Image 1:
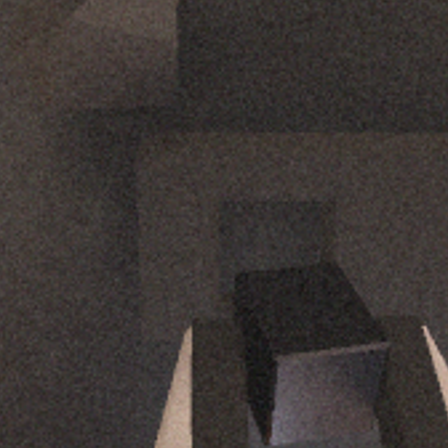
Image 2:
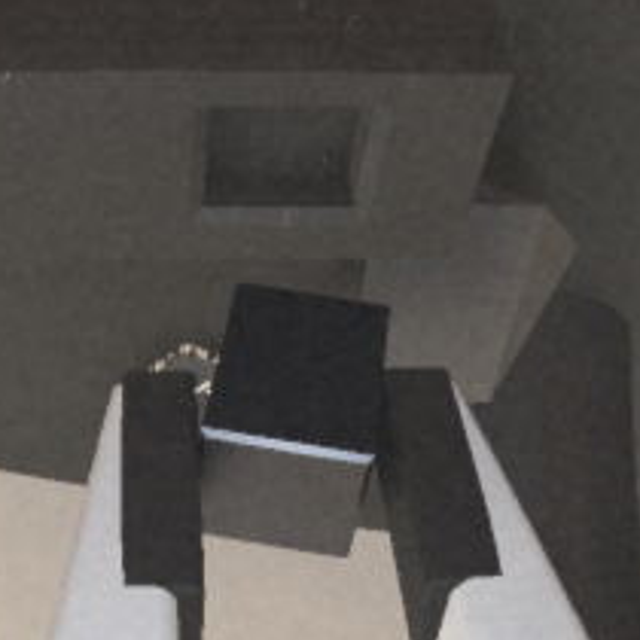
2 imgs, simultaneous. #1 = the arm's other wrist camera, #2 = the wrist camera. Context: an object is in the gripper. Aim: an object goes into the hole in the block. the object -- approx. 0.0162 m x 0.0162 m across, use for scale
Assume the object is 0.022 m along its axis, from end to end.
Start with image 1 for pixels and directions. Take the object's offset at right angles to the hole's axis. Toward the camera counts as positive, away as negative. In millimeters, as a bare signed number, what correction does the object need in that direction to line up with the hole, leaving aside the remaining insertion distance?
2
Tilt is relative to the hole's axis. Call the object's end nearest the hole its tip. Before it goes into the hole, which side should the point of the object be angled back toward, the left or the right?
It should be angled back toward the right.
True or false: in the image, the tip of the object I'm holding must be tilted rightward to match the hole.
True
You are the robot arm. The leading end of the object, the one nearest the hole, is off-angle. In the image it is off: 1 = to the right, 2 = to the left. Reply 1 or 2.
2
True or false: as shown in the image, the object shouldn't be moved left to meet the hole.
True
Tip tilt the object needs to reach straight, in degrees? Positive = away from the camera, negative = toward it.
+18°
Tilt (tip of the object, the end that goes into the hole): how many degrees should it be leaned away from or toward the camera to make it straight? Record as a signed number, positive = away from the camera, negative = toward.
18°
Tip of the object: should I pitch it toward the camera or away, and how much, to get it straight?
Away, 18°
